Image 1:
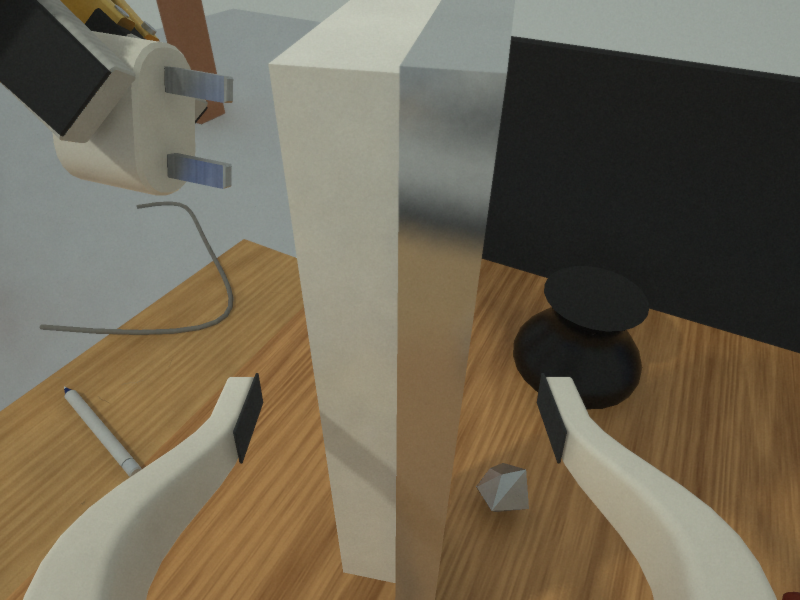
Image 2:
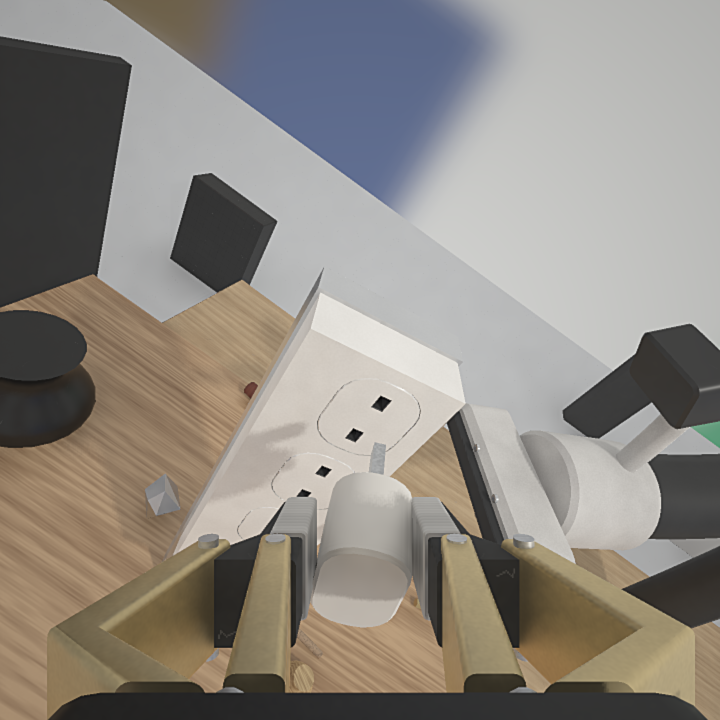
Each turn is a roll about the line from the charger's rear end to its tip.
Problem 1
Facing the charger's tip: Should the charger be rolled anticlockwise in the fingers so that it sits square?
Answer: No

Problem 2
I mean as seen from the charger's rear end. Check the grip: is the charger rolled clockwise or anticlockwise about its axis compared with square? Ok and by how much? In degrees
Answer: 10.9° clockwise

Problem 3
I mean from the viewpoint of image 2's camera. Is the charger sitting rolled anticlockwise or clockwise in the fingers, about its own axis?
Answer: Clockwise

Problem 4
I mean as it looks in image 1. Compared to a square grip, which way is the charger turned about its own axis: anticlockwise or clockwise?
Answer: Anticlockwise
